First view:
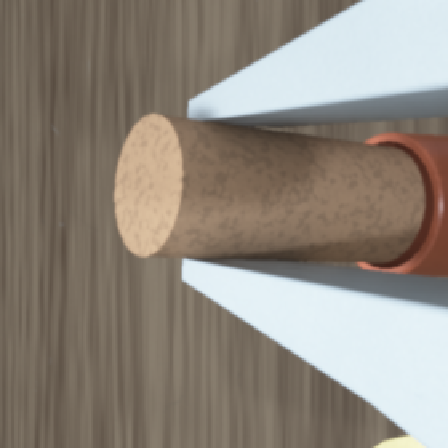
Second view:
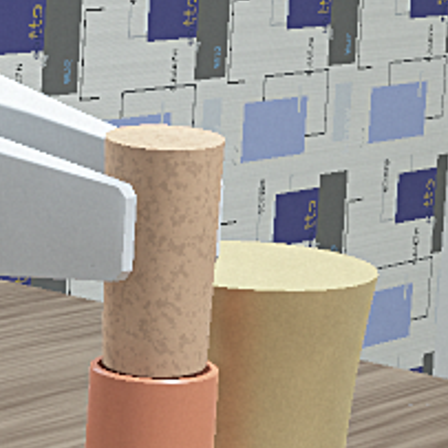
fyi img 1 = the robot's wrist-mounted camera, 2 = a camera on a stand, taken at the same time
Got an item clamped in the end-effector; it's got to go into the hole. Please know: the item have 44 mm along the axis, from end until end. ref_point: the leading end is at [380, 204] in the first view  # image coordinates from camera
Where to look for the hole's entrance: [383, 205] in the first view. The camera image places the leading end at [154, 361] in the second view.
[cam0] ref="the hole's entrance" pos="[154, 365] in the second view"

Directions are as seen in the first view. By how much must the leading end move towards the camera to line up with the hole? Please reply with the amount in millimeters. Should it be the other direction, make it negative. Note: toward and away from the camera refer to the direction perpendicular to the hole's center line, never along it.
0.0

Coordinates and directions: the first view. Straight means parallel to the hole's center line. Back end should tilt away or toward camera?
toward

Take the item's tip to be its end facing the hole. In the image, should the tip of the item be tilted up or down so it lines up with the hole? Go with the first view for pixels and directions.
up
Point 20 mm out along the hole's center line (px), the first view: [284, 202]
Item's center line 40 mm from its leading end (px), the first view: [170, 187]
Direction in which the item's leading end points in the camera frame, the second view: [-0.06, 0.98, 0.17]
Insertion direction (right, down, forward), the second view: [-0.07, 0.99, 0.12]
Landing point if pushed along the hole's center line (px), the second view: [154, 365]
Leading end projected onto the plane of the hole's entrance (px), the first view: [383, 204]

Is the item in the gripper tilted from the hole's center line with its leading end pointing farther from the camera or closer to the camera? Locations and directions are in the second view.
Farther
